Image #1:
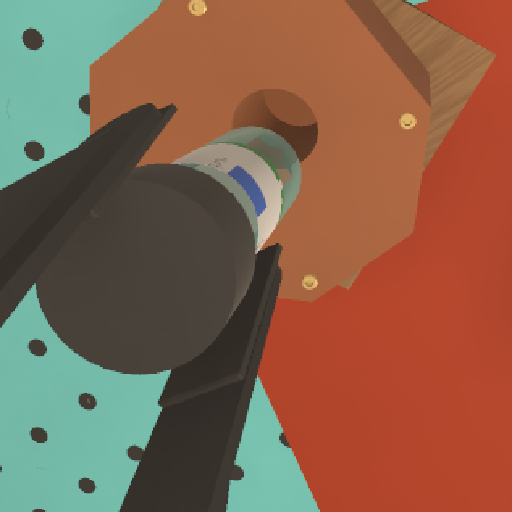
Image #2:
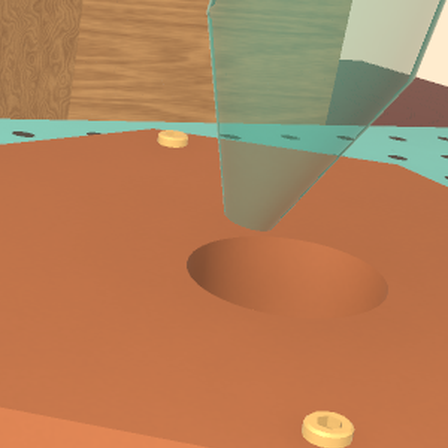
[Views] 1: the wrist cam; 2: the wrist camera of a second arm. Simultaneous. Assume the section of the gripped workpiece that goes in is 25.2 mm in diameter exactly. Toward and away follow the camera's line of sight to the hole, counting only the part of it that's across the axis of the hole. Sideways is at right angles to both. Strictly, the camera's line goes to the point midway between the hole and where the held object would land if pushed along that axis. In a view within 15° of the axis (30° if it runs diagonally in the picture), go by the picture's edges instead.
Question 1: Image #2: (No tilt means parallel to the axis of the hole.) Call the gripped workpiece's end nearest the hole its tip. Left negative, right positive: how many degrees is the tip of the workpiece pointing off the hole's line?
-11°
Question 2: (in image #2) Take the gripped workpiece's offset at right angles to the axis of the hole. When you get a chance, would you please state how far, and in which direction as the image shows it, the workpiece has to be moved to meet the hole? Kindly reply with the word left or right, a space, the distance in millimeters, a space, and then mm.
right 5.9 mm
